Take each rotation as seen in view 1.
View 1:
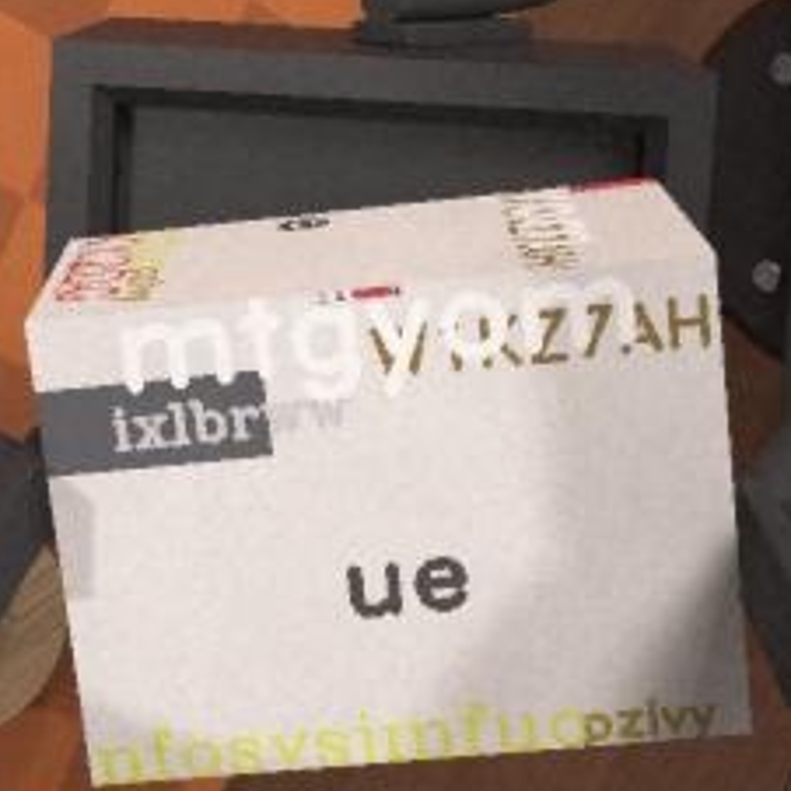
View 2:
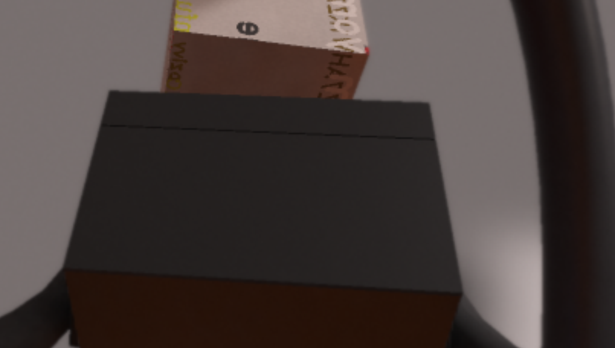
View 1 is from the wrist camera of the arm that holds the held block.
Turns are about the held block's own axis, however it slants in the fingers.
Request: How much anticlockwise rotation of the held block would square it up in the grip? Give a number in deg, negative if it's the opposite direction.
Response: -9
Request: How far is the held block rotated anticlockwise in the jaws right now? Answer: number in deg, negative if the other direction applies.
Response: 9
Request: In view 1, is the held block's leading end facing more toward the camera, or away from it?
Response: Away
